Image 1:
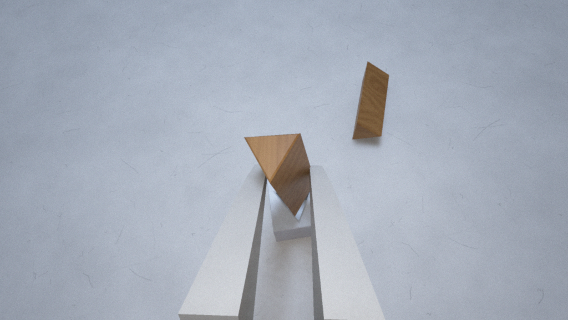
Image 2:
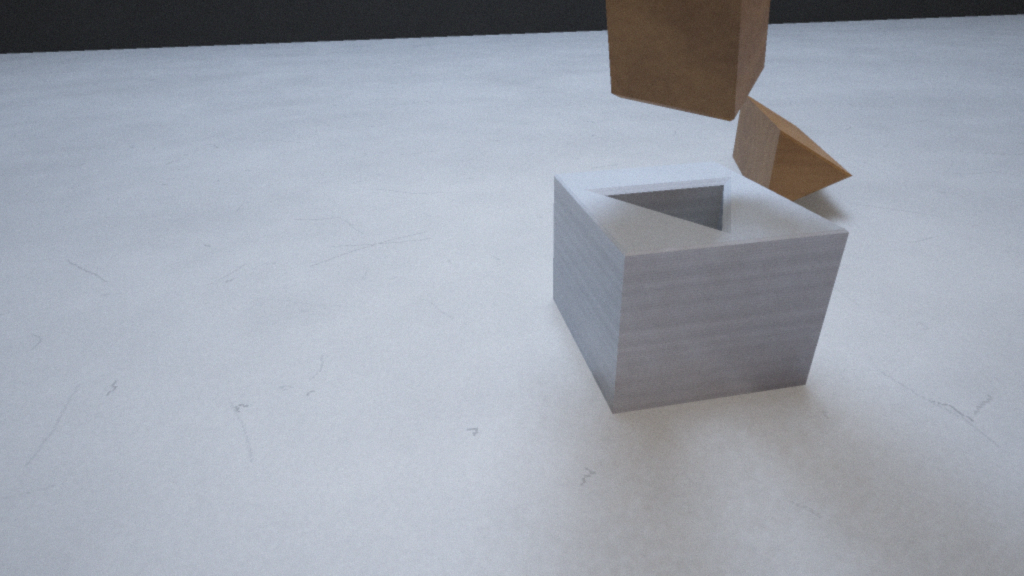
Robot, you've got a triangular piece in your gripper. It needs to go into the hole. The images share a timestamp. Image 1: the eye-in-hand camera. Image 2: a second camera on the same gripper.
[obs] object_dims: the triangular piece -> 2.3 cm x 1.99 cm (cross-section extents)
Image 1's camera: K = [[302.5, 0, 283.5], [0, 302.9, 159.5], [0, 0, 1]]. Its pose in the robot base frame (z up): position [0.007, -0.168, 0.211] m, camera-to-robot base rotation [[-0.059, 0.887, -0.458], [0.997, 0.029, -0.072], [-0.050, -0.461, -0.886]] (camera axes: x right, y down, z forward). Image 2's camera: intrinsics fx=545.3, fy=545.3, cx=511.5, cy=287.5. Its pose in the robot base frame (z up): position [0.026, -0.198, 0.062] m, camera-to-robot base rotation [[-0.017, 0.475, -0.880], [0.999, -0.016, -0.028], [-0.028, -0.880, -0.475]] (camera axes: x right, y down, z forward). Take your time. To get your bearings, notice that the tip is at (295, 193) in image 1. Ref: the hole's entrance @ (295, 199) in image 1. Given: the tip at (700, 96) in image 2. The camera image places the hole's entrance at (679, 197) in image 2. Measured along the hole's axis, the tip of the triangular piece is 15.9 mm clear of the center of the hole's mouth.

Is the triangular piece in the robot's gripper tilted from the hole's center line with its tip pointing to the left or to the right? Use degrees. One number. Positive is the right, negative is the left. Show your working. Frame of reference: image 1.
Tip at (295, 193)
50 mm back along its center line: (277, 161)
If it were straight, that would be at (293, 151)
The difference has a component of 16.5 px to the left
At about 2.36 px/mm, that's 16.5 / 2.36 = 7.0 mm
Its top leans asin(7.0 / 50) = 8° that way, so its tip points to the right
=> +8
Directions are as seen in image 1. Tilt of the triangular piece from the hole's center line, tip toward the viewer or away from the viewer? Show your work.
Tip at (295, 193)
50 mm back along its center line: (277, 161)
If it were straight, that would be at (293, 151)
The difference has a component of 8.8 px toward the viewer
At about 2.09 px/mm, that's 8.8 / 2.09 = 4.2 mm
Its top leans asin(4.2 / 50) = 5° that way, so its tip points away from the viewer
=> away
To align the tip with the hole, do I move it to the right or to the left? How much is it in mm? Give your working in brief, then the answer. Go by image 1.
Tip at (295, 193), hole at (295, 199)
Gap along the axis ≈ 15.9 mm
Pushed straight in, it lands at (295, 203)
Its miss has a component of 0.4 px to the right
Scale that way ≈ 1.61 px/mm
Offset = 0.4 / 1.61 = 0.2 mm
=> left, 0.2 mm
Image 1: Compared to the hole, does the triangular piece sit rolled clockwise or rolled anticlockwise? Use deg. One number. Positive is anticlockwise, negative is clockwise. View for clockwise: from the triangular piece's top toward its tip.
-10
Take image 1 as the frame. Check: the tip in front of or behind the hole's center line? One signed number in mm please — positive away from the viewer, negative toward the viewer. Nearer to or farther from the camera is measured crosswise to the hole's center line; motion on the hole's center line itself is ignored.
-2.6
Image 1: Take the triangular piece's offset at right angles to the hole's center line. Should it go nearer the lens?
No
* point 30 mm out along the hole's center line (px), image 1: (294, 179)
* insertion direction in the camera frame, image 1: [0.05, 0.46, 0.89]
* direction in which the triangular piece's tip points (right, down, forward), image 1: [0.19, 0.37, 0.91]
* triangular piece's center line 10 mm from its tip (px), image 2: (702, 19)
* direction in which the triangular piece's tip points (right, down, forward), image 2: [0.16, 0.82, 0.55]
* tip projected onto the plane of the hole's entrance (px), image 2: (686, 202)
